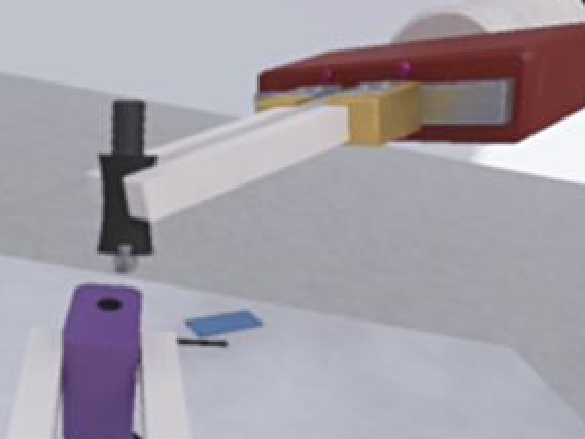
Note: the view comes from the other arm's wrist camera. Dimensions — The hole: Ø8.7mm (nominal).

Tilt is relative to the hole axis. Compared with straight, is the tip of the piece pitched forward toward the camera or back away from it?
The tip is pitched forward toward the camera.
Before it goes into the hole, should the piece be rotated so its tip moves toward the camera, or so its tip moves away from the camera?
It should be rotated so its tip moves away from the camera.
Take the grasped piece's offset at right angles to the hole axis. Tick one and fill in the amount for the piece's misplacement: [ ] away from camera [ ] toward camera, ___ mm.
Away from camera, 6.9 mm
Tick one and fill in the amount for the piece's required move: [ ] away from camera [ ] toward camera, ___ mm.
Toward camera, 6.9 mm
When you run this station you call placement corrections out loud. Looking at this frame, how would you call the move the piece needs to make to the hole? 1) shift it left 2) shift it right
1
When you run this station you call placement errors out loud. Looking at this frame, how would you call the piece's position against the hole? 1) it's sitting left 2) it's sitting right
2
